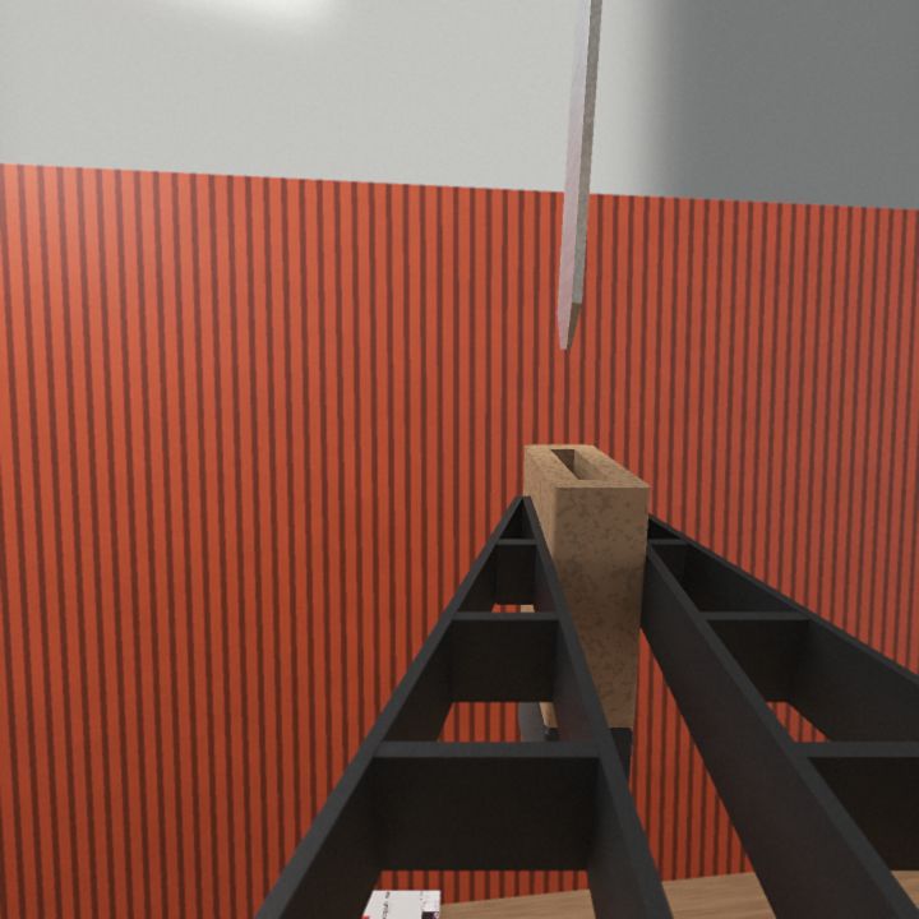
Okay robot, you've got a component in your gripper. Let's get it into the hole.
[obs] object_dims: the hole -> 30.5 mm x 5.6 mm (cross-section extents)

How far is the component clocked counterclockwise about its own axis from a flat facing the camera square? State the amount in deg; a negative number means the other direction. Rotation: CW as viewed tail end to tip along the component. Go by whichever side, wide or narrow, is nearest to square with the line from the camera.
6
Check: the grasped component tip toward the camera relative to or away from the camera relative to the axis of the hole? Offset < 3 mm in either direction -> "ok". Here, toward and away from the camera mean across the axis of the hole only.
away
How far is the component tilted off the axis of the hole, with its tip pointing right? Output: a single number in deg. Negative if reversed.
-2
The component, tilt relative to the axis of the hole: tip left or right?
left
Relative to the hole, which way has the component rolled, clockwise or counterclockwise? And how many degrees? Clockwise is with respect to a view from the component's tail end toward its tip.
clockwise, 5 deg
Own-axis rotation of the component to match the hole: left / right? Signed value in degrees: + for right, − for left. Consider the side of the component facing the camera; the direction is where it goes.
5
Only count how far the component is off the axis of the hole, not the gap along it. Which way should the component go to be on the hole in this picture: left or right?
right
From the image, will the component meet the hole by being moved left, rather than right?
No
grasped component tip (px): (565, 349)
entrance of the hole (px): (576, 462)
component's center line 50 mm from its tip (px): (582, 77)
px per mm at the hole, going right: 5.1
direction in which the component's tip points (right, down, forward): [-0.03, 0.98, 0.19]
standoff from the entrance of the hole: 22.1 mm
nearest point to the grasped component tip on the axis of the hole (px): (581, 348)
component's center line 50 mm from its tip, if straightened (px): (575, 77)
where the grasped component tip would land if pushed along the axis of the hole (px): (561, 454)
